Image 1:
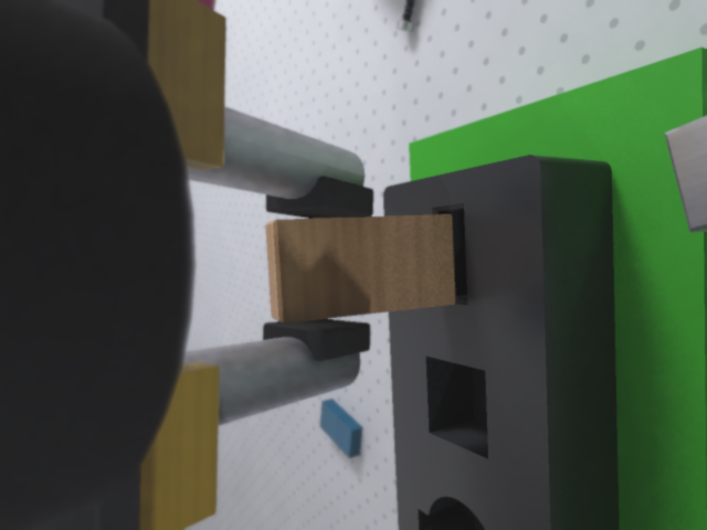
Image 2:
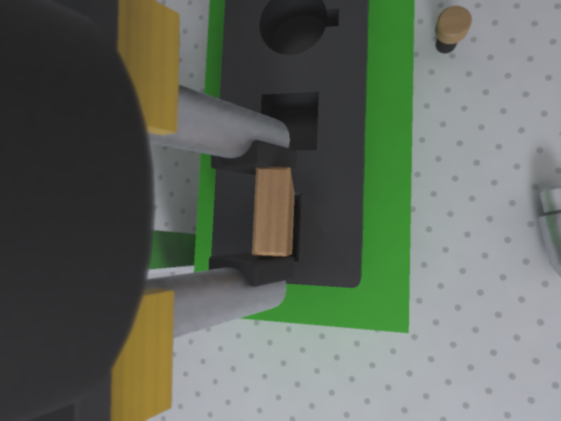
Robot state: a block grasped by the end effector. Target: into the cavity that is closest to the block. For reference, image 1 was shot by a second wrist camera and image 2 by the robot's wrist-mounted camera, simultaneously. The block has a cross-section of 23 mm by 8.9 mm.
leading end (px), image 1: [446, 259]
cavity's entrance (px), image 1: [449, 254]
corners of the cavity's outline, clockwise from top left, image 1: [434, 211], [460, 207], [464, 300], [438, 298]
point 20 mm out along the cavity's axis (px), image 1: [388, 258]
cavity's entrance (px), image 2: [284, 226]
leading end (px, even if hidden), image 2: [281, 222]
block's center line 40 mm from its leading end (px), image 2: [272, 212]
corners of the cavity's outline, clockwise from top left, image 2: [273, 194], [298, 194], [295, 258], [270, 257]
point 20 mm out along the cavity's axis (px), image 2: [271, 222]
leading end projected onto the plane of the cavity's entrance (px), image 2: [282, 223]
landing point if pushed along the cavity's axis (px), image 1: [451, 258]
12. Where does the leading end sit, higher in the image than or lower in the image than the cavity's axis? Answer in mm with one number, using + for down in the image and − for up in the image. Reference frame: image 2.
-1.1
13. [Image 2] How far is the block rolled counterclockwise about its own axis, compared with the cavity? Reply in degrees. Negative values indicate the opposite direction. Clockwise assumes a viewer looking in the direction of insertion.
0
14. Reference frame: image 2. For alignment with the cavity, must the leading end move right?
yes
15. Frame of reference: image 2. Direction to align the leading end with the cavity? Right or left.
right
